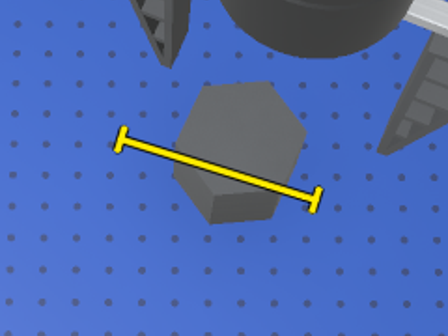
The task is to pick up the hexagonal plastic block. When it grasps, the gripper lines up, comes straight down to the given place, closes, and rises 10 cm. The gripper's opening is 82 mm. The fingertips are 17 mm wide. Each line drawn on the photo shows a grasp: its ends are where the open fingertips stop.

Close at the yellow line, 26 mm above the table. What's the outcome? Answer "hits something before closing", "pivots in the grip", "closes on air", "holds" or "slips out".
holds
